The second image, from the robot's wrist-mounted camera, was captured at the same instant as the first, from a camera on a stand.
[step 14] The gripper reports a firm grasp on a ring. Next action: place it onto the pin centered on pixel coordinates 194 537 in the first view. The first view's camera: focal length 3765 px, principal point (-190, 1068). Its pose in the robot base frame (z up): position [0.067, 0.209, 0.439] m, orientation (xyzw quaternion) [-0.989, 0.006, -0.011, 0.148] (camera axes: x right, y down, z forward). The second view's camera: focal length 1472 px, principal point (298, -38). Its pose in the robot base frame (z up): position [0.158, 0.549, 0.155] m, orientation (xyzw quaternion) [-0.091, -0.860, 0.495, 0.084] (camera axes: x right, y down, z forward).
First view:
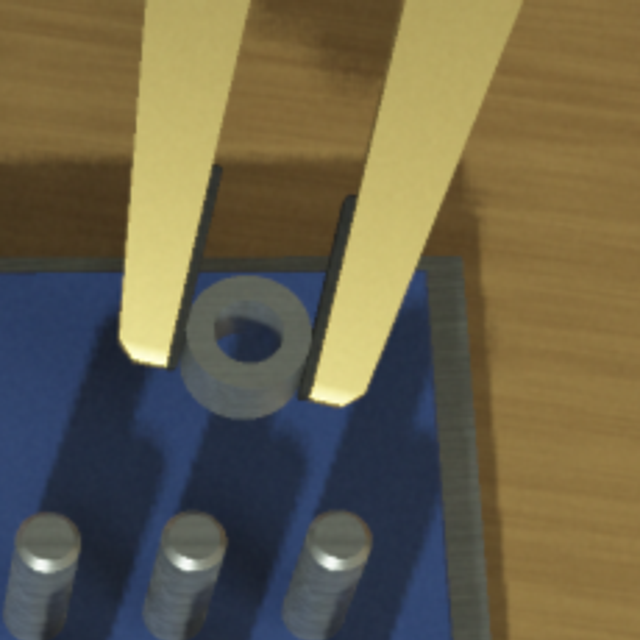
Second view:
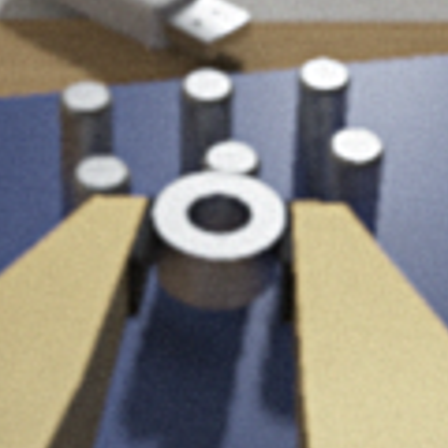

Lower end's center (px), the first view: (241, 364)
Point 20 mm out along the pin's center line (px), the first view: (215, 460)
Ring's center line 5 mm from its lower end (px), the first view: (245, 344)
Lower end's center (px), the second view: (216, 267)
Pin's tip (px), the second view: (231, 157)
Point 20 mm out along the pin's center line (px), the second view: (236, 29)
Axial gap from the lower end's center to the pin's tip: 1.2 mm
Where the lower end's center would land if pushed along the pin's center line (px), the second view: (216, 274)
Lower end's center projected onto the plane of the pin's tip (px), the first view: (239, 369)
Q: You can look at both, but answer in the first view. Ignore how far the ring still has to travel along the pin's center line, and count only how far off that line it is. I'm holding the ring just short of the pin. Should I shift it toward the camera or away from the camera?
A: I should shift it toward the camera.
